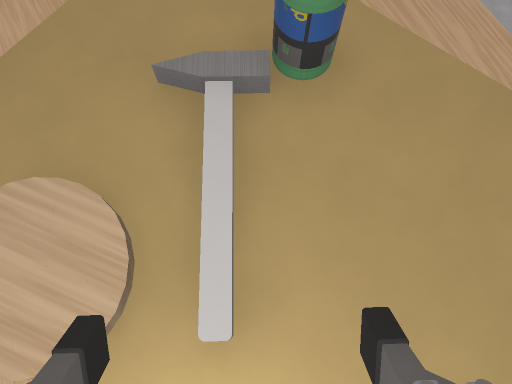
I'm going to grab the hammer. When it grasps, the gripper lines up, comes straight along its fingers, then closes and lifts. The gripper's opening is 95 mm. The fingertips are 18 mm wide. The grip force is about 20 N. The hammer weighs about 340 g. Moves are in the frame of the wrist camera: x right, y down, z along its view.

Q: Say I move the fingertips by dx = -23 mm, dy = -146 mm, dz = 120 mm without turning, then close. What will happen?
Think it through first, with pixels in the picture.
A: Open fingertips: (138, 55) and (280, 52)
Their height above the table: 57 mm
Way in: clear.
Between the pads: nothing. They close 35 mm short of it.
Answer: The fingers miss it, and close on air.

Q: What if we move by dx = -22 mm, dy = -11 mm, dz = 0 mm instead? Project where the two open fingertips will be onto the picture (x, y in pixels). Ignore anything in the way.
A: (49, 308) and (302, 301)

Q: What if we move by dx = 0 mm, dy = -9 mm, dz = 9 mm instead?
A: (115, 306) and (354, 300)

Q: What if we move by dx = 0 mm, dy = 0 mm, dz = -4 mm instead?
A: (103, 341) and (363, 334)

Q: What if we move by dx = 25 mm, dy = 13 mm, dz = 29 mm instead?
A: (188, 344) and (400, 338)
